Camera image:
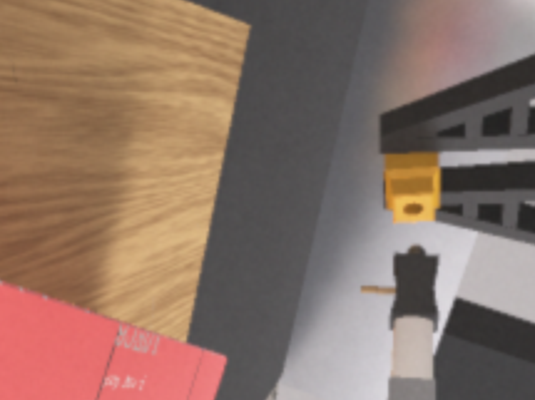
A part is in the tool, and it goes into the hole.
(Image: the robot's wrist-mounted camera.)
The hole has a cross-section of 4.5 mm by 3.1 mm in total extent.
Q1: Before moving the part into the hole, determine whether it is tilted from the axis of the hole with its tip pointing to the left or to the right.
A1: Right
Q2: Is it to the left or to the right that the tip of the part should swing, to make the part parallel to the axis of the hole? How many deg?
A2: Left, 3°
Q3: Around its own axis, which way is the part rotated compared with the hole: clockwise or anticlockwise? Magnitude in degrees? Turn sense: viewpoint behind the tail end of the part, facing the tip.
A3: Hard to tell from this view: probably between 13° clockwise and 25° anticlockwise. A closer look or another angle would help.
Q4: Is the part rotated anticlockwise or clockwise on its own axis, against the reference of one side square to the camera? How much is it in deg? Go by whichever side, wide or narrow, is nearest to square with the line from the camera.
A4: Unclear from this view: probably between 12° clockwise and 27° anticlockwise. A closer look or another angle would help.
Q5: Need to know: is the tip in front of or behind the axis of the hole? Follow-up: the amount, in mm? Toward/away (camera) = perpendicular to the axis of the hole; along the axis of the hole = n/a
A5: In front, 1.8 mm
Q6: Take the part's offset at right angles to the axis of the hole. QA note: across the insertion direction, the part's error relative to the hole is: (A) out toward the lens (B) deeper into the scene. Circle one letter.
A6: A
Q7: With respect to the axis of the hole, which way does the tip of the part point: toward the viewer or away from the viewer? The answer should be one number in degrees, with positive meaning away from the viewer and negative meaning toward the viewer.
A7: 2
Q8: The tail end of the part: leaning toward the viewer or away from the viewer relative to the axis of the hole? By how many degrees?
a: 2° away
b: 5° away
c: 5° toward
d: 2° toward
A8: d
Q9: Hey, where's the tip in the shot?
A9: [416, 247]
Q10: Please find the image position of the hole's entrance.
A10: [413, 209]
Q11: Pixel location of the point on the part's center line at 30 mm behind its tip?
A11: [412, 356]
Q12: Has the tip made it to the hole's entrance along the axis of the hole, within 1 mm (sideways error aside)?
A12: No
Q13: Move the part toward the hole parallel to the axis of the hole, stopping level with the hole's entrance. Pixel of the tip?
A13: [415, 202]
